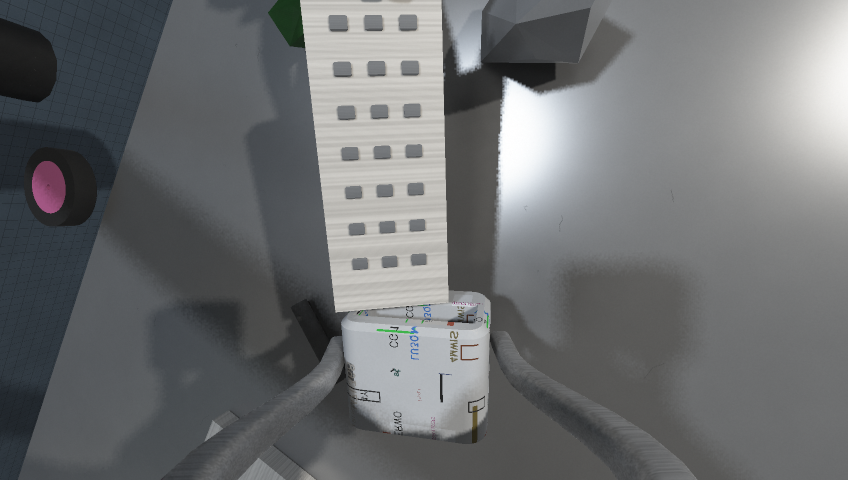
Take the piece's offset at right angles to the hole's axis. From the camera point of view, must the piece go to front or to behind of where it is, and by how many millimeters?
To front, 2.8 mm
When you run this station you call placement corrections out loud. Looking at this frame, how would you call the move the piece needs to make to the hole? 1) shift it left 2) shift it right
2
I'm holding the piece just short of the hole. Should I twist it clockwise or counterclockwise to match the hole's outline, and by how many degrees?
Clockwise, 18 degrees.
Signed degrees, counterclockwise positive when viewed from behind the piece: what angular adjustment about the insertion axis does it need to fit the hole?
-18
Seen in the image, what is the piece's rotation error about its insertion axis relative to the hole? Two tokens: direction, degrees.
anticlockwise 18
